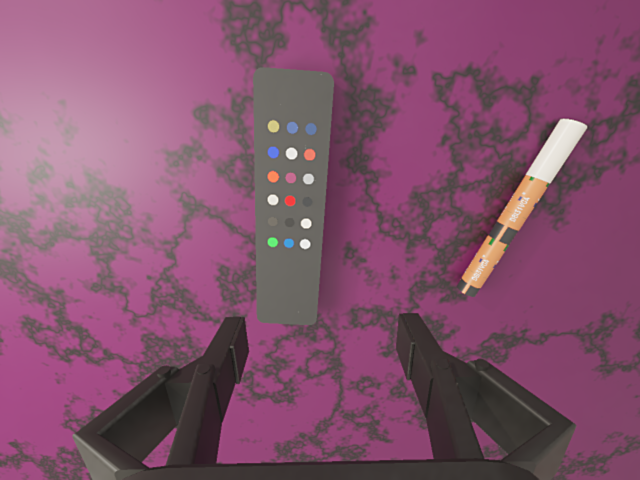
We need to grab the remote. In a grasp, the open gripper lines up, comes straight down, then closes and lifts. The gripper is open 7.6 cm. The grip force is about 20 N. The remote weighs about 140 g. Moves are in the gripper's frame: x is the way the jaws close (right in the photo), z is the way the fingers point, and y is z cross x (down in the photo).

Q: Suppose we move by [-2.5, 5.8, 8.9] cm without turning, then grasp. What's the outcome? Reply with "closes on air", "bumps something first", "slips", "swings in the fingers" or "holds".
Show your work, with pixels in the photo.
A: Open fingertips: [248, 321] and [337, 319]
Their height above the table: 1.2 cm
Way in: clear.
The fingers overlap it by 0.8 cm from their tips.
Width at the pads: 4.8 cm
Once gripped, the pads press on it head-on.
Weight: about 140 g
Center of mass: [290, 213], 9.0 cm horizontally from the middle of where it's gripped
The pads can hold that.
Answer: holds

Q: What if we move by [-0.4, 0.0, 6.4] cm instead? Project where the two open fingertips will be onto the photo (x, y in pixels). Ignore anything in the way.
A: [261, 274] and [368, 271]

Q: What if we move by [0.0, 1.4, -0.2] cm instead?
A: [249, 358] and [396, 355]

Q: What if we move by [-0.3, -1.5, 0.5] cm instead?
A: [239, 302] and [390, 299]
